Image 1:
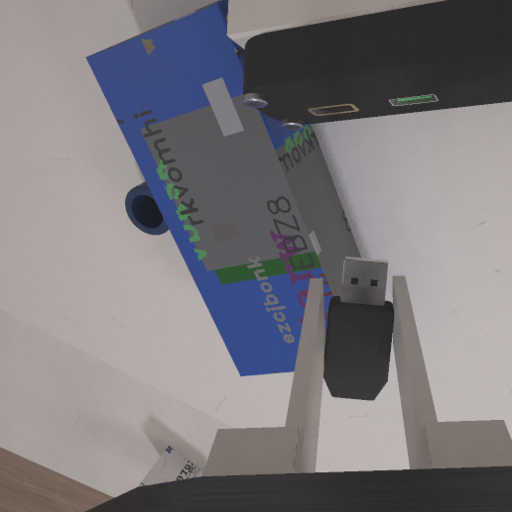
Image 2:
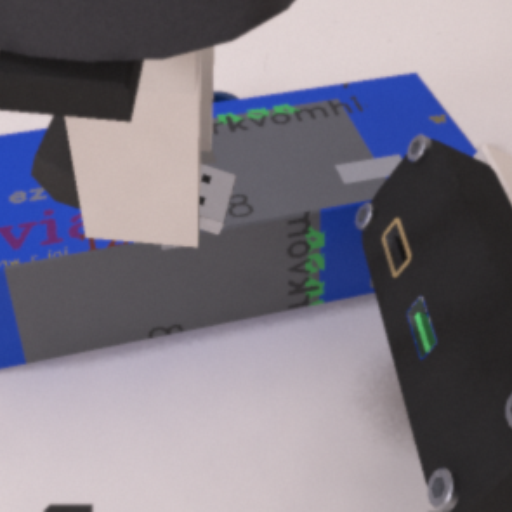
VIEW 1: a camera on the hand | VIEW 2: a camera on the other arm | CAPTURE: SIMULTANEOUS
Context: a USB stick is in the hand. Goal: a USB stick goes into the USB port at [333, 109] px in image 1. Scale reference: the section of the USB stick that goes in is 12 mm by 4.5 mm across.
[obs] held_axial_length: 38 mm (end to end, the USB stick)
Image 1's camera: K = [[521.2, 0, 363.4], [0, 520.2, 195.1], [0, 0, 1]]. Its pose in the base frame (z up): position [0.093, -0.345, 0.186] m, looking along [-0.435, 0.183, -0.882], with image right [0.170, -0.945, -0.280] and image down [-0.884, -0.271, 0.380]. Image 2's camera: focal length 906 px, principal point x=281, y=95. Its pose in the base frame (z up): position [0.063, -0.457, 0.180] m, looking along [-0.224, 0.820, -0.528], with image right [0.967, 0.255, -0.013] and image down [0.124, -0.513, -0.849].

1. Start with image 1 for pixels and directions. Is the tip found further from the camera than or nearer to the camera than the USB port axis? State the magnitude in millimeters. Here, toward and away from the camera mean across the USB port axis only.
nearer, 4 mm
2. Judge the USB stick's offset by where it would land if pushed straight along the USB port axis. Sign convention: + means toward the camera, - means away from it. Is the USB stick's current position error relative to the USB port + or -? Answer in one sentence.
The error is +.
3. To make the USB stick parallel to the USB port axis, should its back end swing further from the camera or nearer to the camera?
nearer
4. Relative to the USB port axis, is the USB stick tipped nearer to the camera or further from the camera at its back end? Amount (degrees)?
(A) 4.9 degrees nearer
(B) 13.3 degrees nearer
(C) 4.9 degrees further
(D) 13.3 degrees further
D
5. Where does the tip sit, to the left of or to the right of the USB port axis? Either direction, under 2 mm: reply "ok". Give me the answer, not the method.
right
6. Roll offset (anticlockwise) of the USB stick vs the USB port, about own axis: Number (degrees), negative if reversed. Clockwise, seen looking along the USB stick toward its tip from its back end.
-19.8
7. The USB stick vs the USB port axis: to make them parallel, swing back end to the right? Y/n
yes
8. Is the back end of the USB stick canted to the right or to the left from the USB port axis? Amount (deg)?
left, 5.2 degrees
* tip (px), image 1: x=366, y=259
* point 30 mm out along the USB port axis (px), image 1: x=332, y=210
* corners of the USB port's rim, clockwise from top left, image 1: x=310, y=109, x=349, y=104, x=355, y=110, x=317, y=114
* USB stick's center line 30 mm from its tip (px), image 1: x=355, y=366
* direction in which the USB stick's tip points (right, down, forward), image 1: [0.10, -0.99, -0.06]
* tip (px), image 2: x=227, y=204
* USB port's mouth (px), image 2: x=396, y=247
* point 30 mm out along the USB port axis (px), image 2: x=282, y=199
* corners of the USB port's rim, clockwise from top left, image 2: x=396, y=221, x=408, y=258, x=395, y=273, x=384, y=236
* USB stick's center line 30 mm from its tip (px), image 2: x=81, y=156
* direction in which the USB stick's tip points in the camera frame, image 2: [0.94, 0.33, 0.12]
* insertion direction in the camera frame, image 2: [0.85, 0.39, 0.34]
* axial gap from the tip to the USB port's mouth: 44 mm
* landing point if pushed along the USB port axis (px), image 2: x=408, y=277
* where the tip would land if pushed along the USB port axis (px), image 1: x=366, y=105
